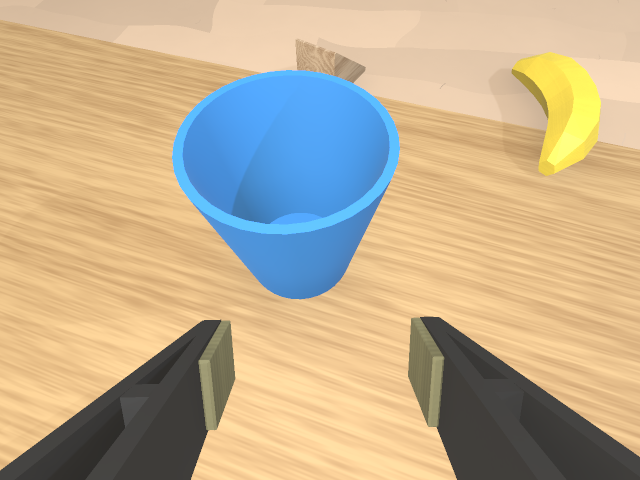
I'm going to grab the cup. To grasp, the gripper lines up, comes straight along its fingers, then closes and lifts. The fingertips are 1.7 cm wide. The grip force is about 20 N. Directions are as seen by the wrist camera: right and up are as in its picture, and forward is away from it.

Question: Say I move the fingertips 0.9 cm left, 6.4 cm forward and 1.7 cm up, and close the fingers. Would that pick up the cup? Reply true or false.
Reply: false

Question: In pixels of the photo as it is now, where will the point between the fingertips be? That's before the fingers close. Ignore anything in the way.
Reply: [300, 263]

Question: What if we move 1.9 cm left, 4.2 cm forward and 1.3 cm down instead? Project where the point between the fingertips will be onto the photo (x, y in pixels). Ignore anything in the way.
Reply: [269, 348]

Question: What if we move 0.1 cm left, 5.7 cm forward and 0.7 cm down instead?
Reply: [318, 322]

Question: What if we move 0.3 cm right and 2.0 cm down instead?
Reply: [334, 424]

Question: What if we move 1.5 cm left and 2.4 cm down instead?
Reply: [262, 442]

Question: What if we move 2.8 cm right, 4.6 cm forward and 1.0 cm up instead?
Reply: [392, 285]

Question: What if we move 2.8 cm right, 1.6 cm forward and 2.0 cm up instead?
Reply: [413, 265]

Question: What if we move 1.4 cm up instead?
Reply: [321, 295]
